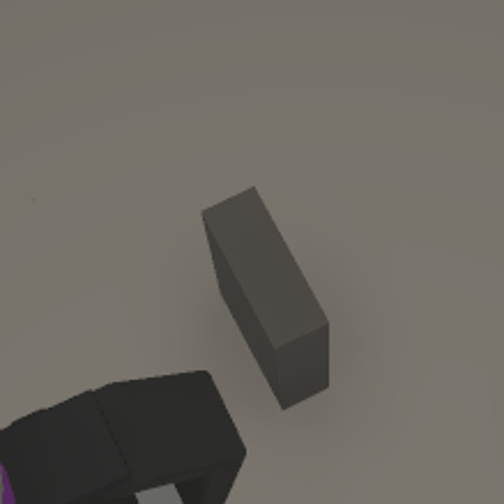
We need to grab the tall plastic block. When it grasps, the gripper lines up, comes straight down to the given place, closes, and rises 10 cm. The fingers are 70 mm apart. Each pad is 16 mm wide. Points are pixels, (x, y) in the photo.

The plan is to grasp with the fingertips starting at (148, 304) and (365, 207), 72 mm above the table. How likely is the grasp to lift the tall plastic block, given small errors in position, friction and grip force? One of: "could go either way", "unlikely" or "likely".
unlikely
